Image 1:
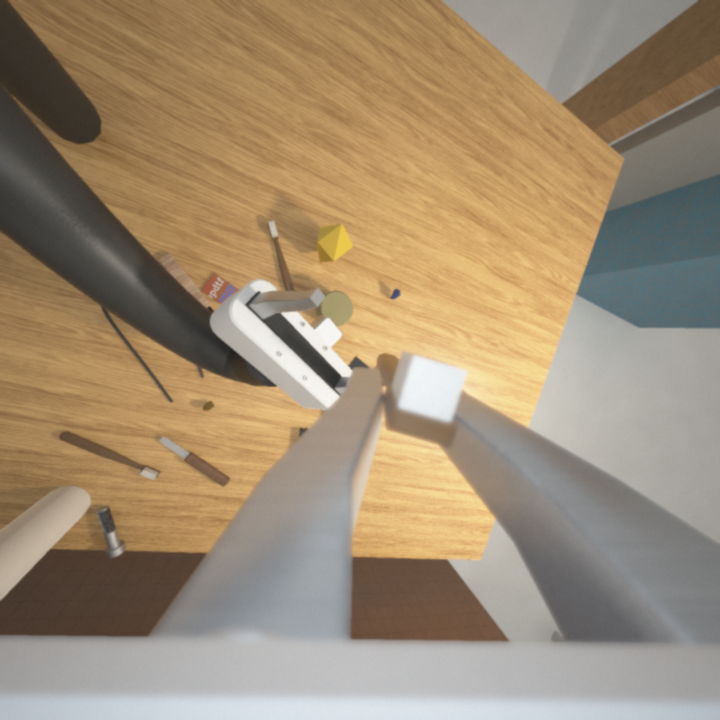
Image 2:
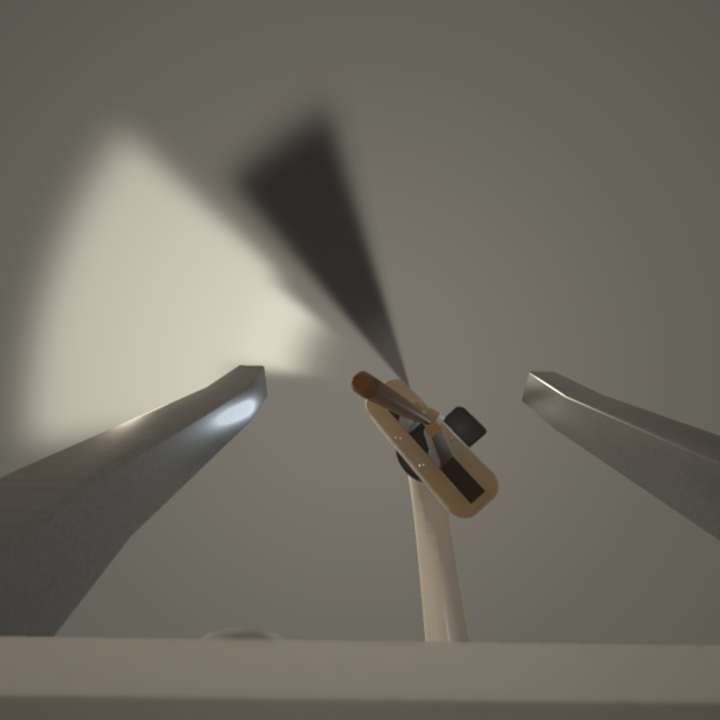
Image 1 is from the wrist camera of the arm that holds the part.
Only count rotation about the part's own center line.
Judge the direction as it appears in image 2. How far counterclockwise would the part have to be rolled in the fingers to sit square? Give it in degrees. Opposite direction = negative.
-14
